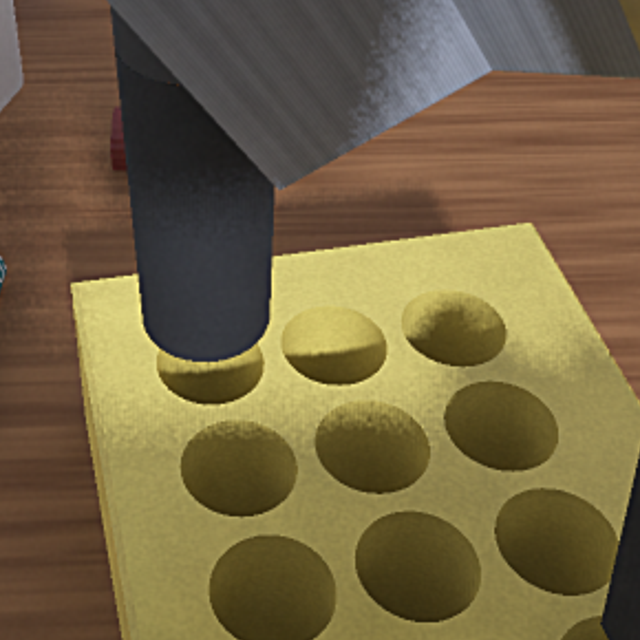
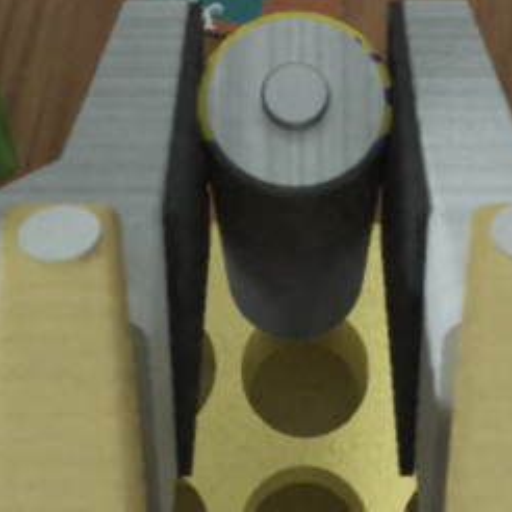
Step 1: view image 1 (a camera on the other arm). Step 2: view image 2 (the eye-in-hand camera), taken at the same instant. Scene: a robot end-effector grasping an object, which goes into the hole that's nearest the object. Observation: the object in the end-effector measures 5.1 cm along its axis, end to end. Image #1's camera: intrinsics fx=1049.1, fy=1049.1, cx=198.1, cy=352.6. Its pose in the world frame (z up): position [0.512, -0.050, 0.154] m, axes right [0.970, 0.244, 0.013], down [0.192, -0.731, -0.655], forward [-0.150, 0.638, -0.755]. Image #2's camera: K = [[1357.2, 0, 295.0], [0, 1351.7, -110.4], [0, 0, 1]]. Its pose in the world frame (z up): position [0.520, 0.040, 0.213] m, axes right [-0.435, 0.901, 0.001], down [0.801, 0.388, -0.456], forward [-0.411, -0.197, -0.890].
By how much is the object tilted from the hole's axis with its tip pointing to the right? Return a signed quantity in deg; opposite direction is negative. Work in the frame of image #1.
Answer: 2

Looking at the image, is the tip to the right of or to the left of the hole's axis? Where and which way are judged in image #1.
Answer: Left

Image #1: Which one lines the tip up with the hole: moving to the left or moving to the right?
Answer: Right

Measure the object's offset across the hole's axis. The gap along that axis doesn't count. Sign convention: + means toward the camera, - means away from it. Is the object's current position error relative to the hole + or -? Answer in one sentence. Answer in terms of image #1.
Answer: The error is +.

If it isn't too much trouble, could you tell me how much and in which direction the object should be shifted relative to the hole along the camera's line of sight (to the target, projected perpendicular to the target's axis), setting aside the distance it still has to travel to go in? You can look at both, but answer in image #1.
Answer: 2.6 mm away from the camera

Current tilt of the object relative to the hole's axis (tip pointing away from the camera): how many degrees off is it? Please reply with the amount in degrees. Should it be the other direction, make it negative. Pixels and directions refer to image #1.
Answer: 1
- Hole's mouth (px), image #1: (238, 466)
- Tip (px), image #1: (206, 315)
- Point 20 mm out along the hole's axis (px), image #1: (245, 372)
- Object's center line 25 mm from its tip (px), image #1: (200, 134)
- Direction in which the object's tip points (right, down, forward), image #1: [0.03, 0.65, 0.76]
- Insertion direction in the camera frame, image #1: [-0.01, 0.66, 0.76]
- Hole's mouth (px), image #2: (305, 369)
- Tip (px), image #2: (295, 270)
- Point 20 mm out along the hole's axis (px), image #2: (306, 343)
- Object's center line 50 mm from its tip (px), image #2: (295, 99)
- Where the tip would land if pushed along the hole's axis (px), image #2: (295, 323)
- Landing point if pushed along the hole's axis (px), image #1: (201, 480)

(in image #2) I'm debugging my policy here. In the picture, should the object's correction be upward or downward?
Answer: Downward

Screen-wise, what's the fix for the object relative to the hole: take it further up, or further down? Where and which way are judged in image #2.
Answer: Take it further down on the screen.
